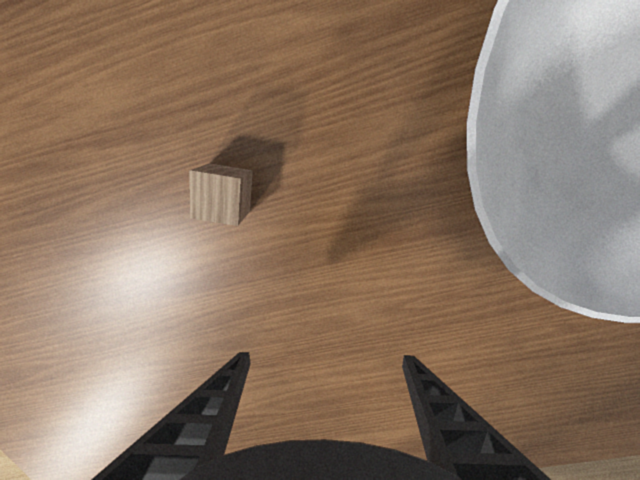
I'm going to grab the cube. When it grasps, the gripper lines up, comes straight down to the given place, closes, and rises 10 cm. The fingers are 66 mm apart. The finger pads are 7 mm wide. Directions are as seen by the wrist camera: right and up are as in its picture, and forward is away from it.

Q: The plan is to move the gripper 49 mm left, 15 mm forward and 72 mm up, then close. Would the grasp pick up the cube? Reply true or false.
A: true

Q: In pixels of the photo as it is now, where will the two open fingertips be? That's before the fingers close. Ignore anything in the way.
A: [156, 197] and [291, 198]

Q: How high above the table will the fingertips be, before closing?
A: 6 mm

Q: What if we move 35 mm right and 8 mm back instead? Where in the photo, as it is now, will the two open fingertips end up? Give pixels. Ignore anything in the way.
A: [330, 365] and [495, 369]

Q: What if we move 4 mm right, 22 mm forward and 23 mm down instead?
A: [268, 384] and [398, 387]

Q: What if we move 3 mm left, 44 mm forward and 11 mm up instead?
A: [262, 308] and [375, 310]

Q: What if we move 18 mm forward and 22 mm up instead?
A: [258, 299] and [392, 301]
